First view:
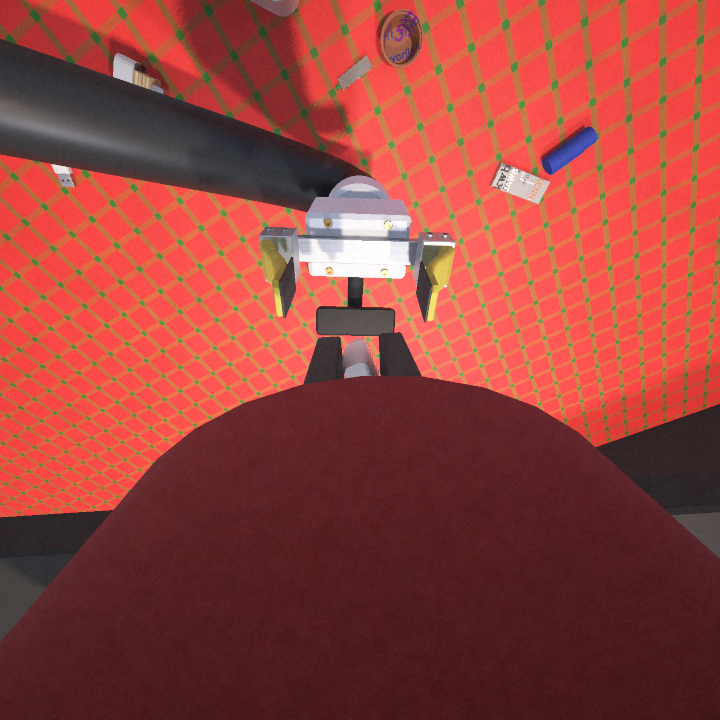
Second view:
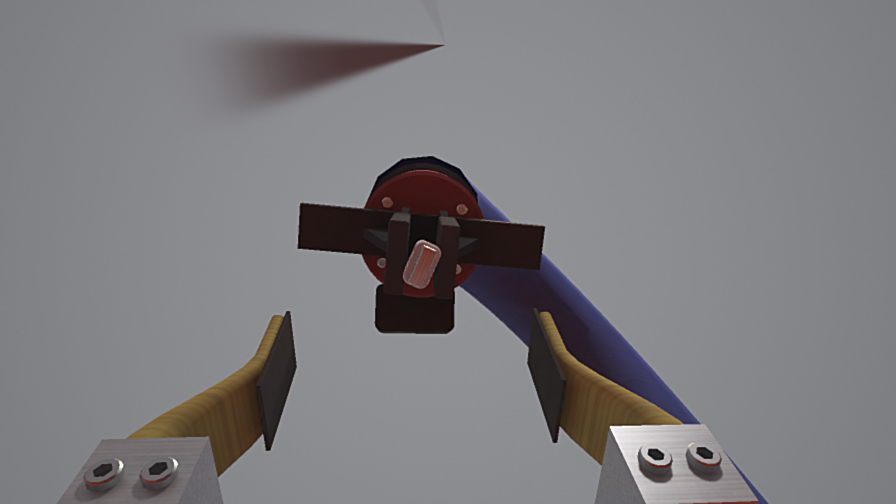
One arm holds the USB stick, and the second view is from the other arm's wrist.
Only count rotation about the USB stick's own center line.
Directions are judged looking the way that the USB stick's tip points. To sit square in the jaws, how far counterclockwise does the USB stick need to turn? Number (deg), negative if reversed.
-19
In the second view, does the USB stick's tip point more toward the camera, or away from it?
Toward
